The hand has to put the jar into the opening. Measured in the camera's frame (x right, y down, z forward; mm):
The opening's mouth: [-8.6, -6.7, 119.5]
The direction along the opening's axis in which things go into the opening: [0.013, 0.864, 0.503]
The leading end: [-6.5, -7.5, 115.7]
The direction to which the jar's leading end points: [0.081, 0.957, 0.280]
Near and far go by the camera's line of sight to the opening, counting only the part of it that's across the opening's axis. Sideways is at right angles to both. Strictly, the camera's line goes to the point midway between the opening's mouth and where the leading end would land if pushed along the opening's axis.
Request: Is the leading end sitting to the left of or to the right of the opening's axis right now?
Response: Right
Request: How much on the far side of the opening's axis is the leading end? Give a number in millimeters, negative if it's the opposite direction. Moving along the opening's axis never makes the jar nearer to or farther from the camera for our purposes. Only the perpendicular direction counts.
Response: -3
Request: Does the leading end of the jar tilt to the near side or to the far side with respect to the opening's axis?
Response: Near side
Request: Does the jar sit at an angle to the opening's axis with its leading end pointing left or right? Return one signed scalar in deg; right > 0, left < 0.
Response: +3
